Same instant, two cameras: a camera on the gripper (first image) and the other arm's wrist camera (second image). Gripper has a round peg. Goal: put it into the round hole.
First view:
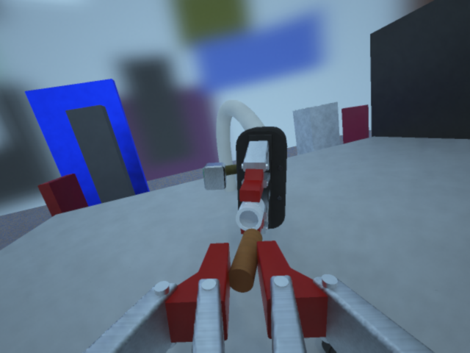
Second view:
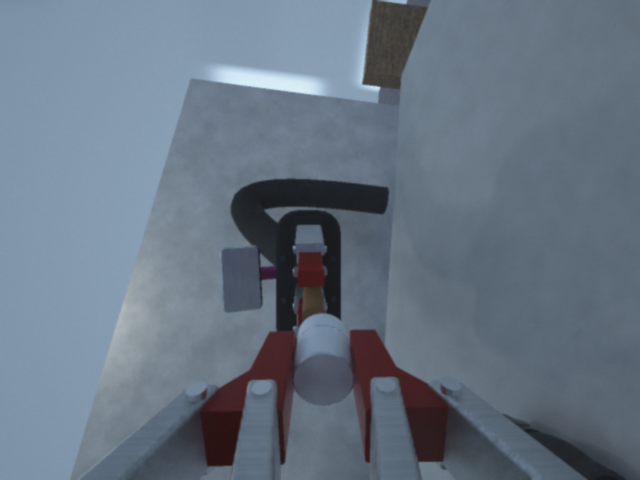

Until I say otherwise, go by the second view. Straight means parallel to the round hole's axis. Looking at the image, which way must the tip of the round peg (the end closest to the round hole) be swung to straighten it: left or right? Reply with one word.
left
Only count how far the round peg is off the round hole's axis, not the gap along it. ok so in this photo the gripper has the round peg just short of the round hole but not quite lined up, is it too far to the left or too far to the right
too far to the left
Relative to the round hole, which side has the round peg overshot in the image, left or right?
Left
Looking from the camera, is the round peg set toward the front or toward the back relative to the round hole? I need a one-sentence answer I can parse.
It is set toward the back.
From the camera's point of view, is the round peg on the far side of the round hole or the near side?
The far side
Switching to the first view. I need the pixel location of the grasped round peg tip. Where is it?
[252, 237]
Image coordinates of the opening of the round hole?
[248, 219]
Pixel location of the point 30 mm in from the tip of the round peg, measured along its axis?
[241, 274]
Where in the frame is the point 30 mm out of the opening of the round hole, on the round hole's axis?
[239, 244]
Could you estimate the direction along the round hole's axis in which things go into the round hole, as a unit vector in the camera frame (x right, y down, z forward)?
[0.22, -0.27, 0.94]
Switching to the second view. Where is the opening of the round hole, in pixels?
[322, 335]
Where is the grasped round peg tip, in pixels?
[313, 317]
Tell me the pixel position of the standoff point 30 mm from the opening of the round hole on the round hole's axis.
[321, 302]
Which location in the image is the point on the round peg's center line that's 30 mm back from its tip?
[312, 292]
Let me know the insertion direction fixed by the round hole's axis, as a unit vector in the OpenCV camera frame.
[0.00, 0.21, -0.98]
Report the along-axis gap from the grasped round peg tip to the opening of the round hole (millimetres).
28.0 mm
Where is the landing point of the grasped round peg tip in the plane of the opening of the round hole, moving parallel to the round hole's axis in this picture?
[311, 352]
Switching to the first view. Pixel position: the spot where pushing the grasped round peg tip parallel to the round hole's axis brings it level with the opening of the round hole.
[258, 214]
